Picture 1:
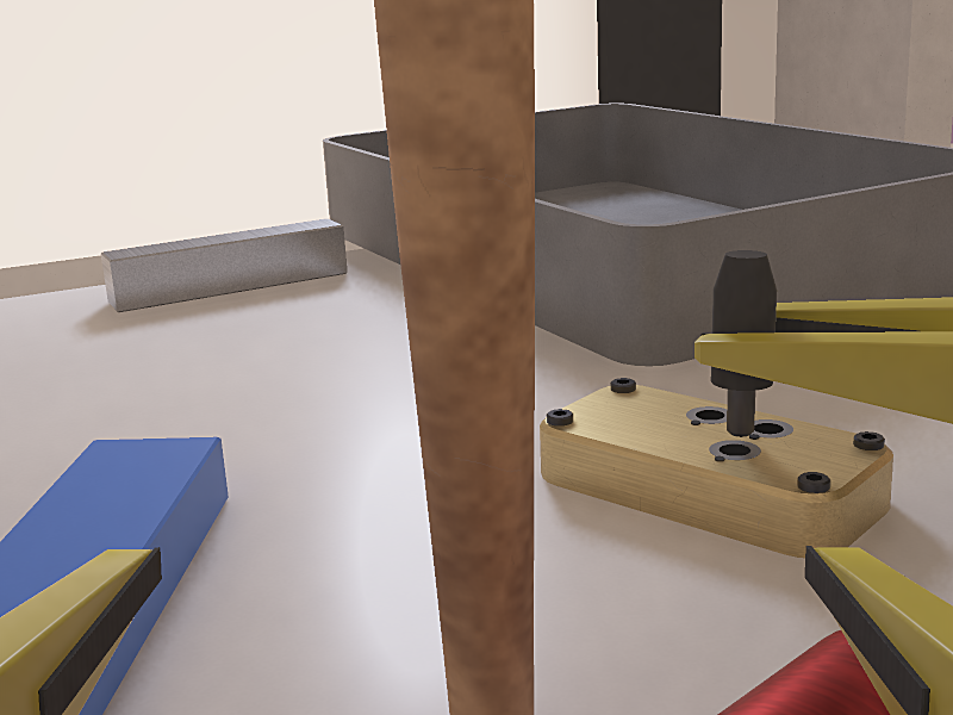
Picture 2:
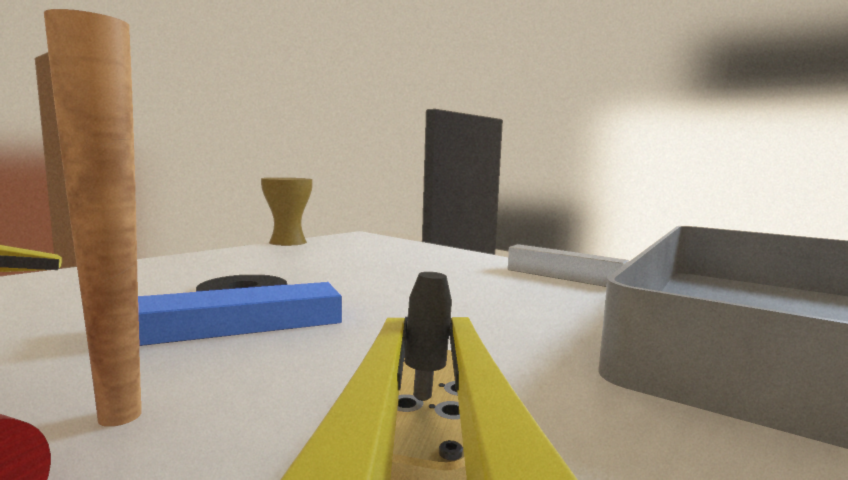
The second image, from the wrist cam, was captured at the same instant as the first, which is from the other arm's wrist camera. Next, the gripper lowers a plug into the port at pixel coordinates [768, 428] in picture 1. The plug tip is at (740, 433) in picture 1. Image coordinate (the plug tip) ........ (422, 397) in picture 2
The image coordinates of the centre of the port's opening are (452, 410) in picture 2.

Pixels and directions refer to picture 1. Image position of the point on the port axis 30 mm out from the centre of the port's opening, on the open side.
(772, 288)
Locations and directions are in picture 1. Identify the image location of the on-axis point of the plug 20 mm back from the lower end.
(743, 338)
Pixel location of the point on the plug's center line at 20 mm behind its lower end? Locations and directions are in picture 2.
(427, 332)
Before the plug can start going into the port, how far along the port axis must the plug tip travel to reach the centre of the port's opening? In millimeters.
1.7 mm
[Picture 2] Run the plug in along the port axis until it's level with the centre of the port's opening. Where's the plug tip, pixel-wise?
(422, 402)
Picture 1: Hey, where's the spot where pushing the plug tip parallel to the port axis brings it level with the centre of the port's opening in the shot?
(740, 441)
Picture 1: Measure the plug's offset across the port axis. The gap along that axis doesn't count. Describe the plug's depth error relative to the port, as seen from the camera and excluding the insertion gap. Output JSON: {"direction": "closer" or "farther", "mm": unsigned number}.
{"direction": "closer", "mm": 7.5}
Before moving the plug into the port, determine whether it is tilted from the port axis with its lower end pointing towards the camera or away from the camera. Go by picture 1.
towards
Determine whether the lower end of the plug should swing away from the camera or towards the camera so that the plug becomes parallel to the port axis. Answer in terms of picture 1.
away
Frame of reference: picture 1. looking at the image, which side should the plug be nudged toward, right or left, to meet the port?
right
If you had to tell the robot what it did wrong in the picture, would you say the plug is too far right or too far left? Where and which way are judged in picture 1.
I'd say it's too far left.
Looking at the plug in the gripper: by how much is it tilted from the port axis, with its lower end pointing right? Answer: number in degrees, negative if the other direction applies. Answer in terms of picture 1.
-1
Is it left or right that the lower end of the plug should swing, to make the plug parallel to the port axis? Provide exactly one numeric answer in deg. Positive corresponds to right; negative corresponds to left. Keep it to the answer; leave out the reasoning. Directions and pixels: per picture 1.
1
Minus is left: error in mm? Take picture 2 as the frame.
-8.8 mm
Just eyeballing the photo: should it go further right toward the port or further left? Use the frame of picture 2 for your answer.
It should go further right.
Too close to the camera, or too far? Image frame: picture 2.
Too far.
